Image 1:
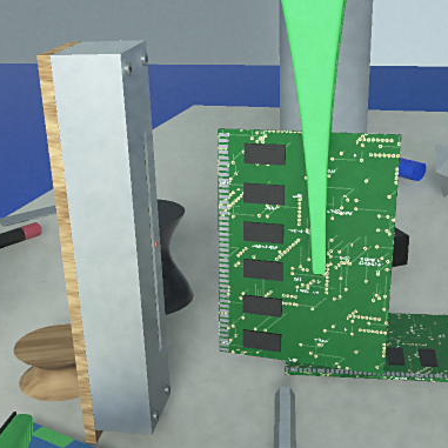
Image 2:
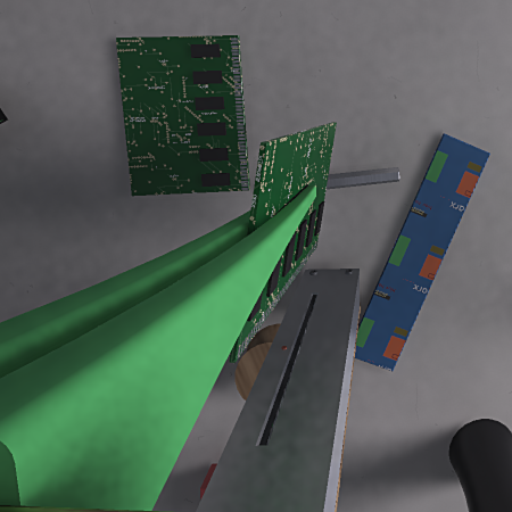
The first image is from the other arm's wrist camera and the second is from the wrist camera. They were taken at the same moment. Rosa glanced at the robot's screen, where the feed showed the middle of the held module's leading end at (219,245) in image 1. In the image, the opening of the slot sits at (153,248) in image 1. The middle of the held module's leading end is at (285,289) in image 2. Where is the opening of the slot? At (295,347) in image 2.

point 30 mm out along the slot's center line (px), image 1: (232,251)
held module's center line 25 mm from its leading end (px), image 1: (284,251)
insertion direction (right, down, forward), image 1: [-0.97, -0.05, 0.23]
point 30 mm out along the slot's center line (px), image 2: (295,274)
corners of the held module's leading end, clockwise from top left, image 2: (312,248), (315,249), (237,359), (232,358)
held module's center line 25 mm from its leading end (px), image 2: (294,226)
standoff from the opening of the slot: 24 mm
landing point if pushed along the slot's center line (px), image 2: (285,349)
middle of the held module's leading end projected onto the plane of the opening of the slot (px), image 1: (155,242)
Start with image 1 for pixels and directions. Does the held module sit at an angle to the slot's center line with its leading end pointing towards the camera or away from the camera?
away
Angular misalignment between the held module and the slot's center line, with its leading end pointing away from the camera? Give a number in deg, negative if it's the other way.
8
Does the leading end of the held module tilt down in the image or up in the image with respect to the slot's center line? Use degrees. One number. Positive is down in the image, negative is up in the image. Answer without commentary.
-3
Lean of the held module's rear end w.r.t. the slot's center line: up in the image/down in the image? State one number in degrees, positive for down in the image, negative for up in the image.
3
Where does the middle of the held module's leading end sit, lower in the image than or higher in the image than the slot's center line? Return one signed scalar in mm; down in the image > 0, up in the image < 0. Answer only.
-2
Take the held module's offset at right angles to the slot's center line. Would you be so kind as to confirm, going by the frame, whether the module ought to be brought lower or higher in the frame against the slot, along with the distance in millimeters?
Lower, 2 mm
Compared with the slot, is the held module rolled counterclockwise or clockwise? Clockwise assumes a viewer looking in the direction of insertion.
clockwise
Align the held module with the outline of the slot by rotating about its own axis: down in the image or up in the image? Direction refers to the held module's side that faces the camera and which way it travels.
down
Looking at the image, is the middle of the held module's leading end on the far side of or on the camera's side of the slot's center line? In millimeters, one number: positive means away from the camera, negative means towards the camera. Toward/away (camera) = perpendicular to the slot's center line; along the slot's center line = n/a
3
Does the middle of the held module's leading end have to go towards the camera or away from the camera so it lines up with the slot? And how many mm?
towards, 3 mm
